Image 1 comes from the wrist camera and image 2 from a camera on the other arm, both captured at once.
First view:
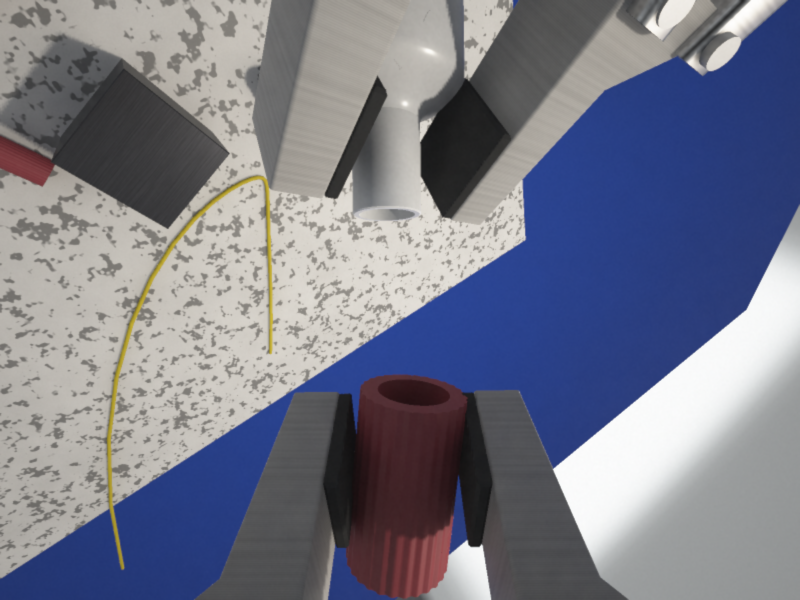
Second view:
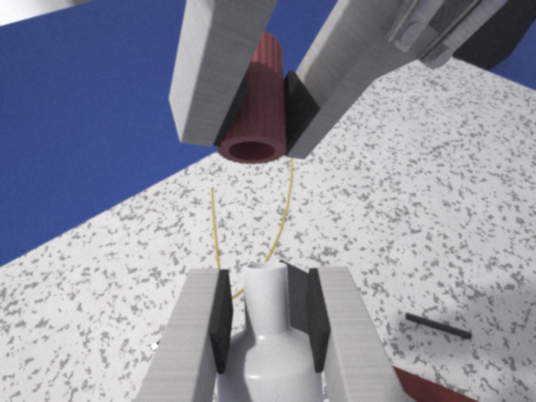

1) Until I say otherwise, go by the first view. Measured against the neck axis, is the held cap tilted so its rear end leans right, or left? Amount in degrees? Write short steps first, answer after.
Leading end at [413, 391]
20 mm back along its center line: [402, 502]
If it were straight, that would be at [415, 510]
The difference has a component of 12.8 px left
At about 5.88 px/mm, that's 12.8 / 5.88 = 2.2 mm
Its rear end leans asin(2.2 / 20) = 6° that way, so its leading end points right
=> 6° left
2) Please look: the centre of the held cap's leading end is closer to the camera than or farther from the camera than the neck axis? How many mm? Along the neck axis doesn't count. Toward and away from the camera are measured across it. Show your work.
The first view: leading end at [413, 391], neck at [387, 215]
The second view: leading end at [251, 151], neck at [265, 265]
Let g be the gap along the axis, d the offset away from the first view's camera, and s the offset to the right in the first view
s ≈ 4.1 mm
In the first view it looks 28.8 mm out along the axis: 0.98 g + 0.2 d - 0.01 s = 28.8
In the second view it looks -2.3 mm across the axis (right is positive): -0.55 d - 0.83 s = -2.3
Solving: g = 29.8 mm, d = -2.0 mm
=> 2.0 mm closer
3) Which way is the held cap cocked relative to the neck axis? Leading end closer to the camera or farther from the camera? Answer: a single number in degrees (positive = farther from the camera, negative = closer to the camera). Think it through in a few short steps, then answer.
If it were straight, the held cap would be seen about 103° from end-on
It's seen about 110° from end-on
Its rear end leans 110 - 103 = 7° farther from the camera, so its leading end points closer to the camera
=> -7
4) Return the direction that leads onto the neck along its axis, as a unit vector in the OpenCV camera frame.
[-0.01, -1.00, -0.01]
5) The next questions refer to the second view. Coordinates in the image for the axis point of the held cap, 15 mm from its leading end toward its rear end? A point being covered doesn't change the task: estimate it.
[251, 100]
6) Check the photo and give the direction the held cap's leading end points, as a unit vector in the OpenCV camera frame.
[0.02, 0.97, -0.23]
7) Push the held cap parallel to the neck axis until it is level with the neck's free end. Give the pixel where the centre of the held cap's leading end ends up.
[256, 268]
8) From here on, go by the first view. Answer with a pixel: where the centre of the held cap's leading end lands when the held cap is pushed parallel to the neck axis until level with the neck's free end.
[411, 212]
